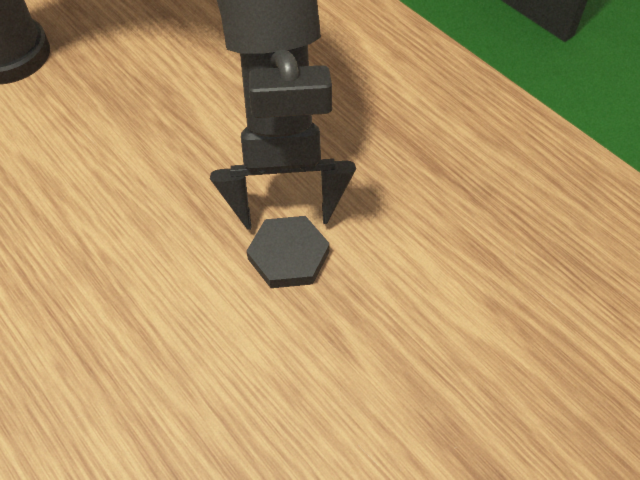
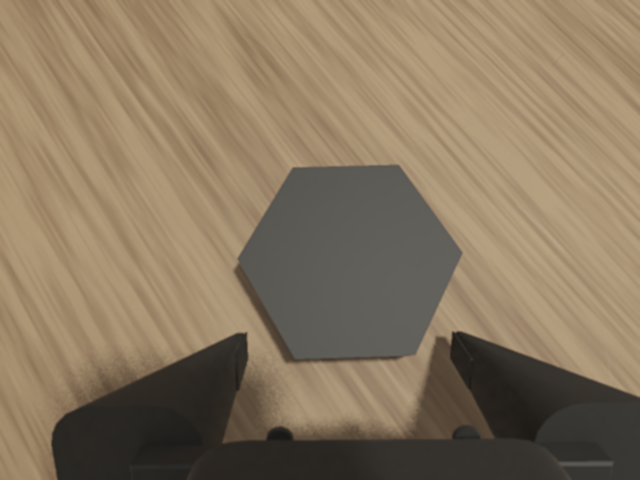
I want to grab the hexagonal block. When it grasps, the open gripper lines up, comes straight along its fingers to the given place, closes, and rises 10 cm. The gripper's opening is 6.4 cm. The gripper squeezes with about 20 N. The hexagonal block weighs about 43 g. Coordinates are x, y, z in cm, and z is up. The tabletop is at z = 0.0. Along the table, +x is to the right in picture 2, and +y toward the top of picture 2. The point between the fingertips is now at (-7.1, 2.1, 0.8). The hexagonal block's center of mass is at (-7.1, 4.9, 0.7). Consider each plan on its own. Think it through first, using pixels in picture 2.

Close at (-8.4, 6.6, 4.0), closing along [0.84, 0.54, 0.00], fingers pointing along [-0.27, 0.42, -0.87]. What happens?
Open fingertips: (205, 231) and (404, 114)
Their height above the table: 4.0 cm
Way in: clear.
Between the pads: nothing. They close 2.7 cm short of it.
Answer: The fingers miss it, and close on air.

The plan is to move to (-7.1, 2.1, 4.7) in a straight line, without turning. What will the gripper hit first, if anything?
Path of the gripper's tip: (349, 345) to (361, 338)
Height above the table: 0.8 cm to 4.7 cm
Nothing is in the way.
Answer: Nothing

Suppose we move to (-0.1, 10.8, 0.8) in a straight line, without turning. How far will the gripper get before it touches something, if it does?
Path of the gripper's tip: (349, 345) to (534, 103)
Height above the table: 0.8 cm to 0.8 cm
After 1.0 cm, a finger hits the hexagonal block at (267, 306).
Answer: About 1.0 cm
